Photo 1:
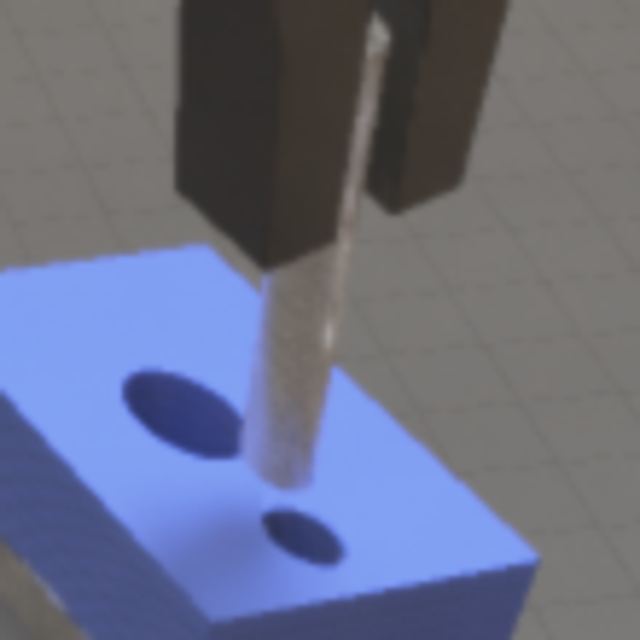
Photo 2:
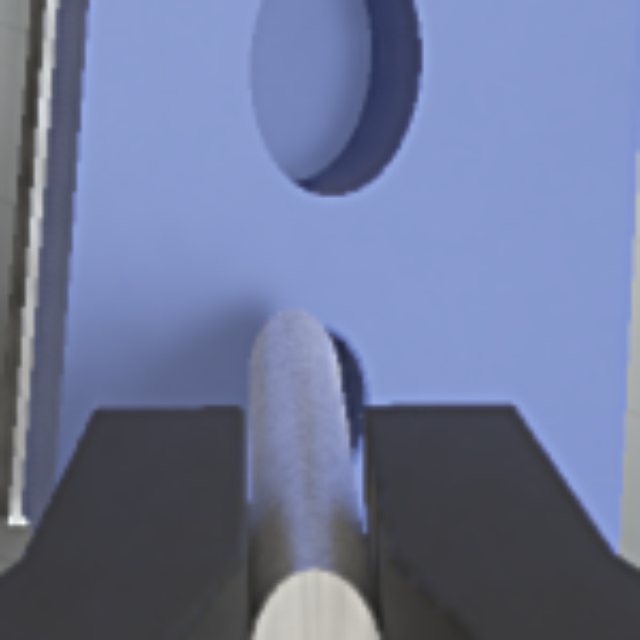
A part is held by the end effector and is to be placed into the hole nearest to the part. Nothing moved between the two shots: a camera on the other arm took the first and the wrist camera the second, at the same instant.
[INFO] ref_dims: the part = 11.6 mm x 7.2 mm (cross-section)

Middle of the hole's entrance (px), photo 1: (304, 535)
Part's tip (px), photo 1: (277, 462)
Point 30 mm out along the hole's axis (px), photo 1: (369, 317)
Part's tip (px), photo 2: (294, 381)
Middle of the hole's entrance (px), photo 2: (315, 410)
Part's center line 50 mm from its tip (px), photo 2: (311, 605)
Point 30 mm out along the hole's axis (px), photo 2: (424, 484)
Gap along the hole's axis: 8.9 mm
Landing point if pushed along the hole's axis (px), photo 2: (267, 363)
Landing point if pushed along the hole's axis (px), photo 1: (259, 524)
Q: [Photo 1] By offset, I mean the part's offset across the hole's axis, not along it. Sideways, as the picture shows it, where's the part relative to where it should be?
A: Too far left
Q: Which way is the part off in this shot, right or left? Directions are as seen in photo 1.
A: It's off to the left.
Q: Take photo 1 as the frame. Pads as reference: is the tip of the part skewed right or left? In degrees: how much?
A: 0°
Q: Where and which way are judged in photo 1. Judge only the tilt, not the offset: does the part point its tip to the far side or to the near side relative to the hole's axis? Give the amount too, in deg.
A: Far side, 13°
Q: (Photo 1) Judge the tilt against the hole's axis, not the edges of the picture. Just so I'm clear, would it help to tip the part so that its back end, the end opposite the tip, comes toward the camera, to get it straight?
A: No
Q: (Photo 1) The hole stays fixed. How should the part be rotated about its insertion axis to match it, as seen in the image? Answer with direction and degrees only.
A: clockwise 6 degrees
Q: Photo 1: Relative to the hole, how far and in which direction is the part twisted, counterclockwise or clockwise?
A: It's twisted 6° counterclockwise.
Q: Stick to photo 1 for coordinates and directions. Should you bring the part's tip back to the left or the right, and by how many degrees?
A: The left, 5°
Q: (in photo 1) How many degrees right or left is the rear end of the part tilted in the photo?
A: 5° left.
